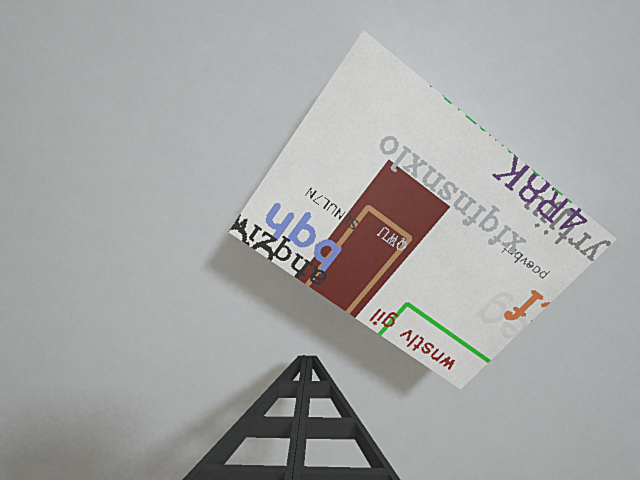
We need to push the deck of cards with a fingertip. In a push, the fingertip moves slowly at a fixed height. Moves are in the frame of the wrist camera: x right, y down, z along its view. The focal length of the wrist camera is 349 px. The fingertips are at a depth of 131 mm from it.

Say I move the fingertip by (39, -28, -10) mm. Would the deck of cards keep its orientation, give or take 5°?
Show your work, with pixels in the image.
The push goes from (307, 361) to (417, 289).
In the image, it goes mostly right.
The center of mass is at (412, 227).
The push's line passes below the center of mass.
Pushing right, below the center of mass, turns it counterclockwise.
Answer: No.

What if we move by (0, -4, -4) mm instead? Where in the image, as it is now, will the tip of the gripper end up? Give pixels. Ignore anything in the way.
(307, 353)

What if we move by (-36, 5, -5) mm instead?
(208, 380)
